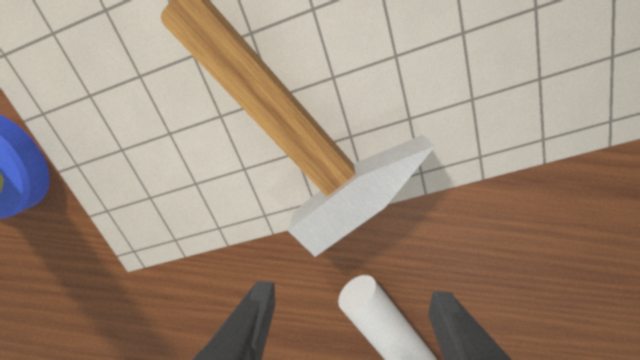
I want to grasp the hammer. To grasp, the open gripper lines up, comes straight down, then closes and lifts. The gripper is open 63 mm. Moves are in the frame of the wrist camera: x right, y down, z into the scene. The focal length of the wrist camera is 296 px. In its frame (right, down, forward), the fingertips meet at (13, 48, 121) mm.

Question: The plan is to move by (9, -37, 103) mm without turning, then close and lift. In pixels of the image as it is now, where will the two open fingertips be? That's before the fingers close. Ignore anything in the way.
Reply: (308, 192) and (391, 196)

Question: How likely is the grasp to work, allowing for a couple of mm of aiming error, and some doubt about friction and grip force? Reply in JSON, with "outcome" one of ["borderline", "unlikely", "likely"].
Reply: {"outcome": "borderline"}
